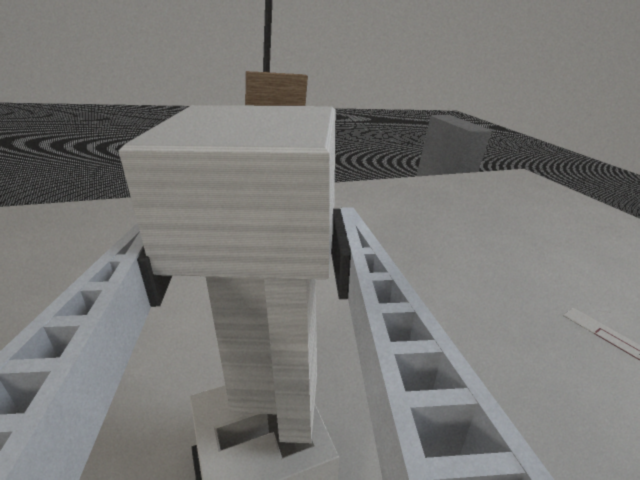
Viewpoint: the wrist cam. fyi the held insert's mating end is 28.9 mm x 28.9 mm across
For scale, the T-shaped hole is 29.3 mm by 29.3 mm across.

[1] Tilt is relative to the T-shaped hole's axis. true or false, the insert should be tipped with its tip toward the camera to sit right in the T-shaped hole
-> false
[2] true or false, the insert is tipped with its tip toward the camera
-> true
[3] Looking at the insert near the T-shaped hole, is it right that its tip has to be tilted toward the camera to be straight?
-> No
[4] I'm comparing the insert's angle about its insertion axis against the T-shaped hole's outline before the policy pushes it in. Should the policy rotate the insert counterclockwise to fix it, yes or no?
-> Yes.
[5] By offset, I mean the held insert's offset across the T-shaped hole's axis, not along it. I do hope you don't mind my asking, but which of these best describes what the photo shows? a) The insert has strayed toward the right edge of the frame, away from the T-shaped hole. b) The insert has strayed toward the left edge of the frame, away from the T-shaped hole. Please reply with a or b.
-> a
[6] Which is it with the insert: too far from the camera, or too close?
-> Too far from the camera, 1.2 mm.
